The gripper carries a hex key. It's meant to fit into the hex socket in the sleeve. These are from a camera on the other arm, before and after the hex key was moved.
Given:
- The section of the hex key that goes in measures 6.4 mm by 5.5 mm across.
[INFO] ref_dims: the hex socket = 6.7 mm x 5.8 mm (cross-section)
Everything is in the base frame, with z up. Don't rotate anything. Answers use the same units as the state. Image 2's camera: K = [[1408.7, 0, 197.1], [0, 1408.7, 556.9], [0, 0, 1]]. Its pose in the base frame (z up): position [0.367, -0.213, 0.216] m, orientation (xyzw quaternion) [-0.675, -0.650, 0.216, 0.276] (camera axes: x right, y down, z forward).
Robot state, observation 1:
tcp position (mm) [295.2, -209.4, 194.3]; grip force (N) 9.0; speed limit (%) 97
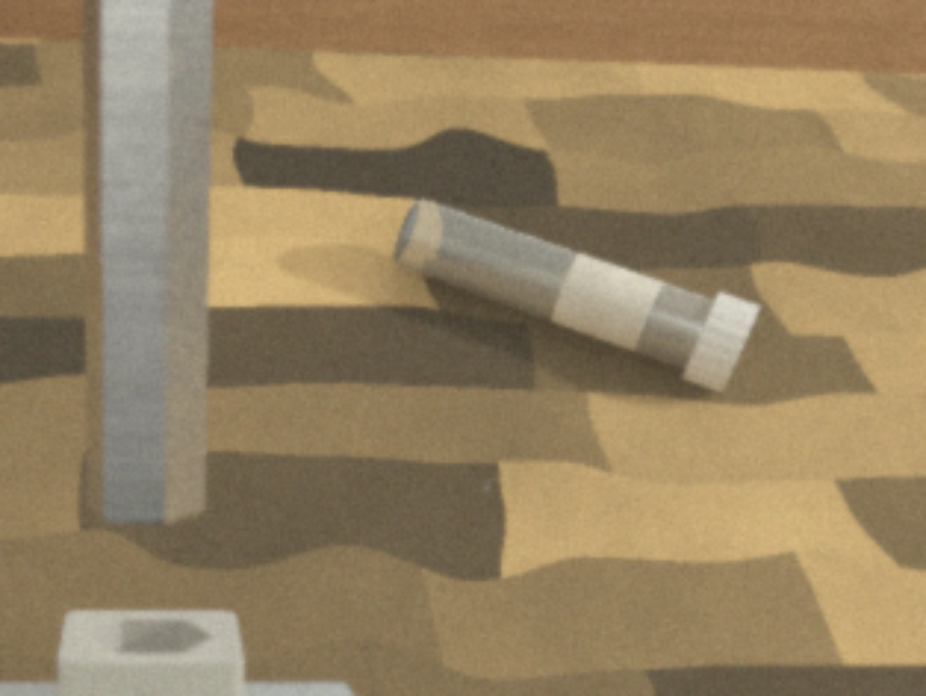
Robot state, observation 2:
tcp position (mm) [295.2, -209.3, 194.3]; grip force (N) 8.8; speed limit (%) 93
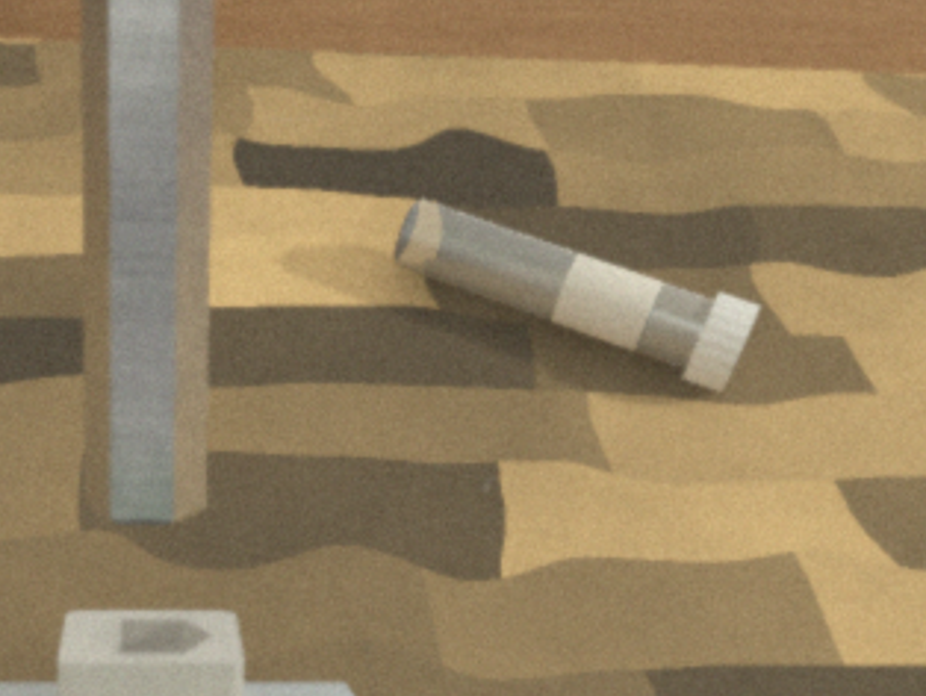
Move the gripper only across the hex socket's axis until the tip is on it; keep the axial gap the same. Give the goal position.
[296.3, -209.0, 195.0]
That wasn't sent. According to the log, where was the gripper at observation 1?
[295.2, -209.4, 194.3]
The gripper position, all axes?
[295.2, -209.3, 194.3]
